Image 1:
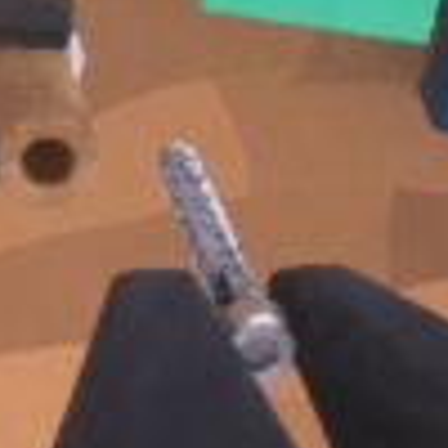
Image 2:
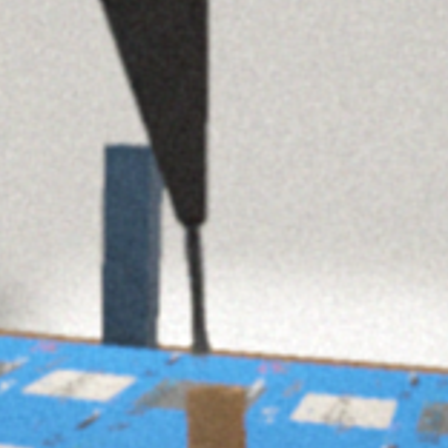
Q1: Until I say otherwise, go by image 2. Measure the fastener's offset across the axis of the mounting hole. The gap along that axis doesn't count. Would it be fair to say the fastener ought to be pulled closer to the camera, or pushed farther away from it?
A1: pulled
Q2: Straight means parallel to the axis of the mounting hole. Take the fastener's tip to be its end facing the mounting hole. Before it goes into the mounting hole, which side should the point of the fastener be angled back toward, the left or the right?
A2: It should be angled back toward the left.
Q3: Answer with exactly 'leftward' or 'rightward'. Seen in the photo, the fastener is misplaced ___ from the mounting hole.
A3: leftward
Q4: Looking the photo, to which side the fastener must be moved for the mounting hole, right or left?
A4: Right
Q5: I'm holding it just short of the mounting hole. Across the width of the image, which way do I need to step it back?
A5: To the right.
